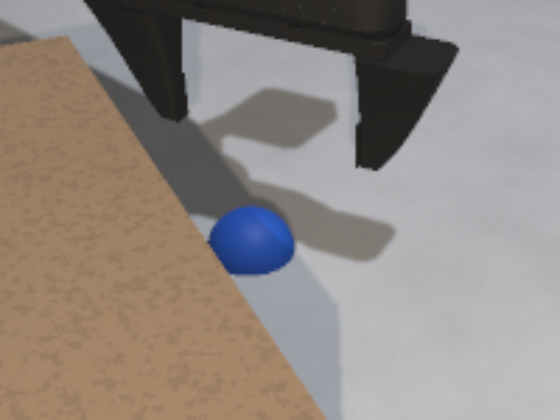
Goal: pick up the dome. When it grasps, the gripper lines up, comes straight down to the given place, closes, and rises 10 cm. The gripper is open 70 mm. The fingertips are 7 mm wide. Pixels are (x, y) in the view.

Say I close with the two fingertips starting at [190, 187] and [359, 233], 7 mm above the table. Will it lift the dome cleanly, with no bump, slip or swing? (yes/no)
no
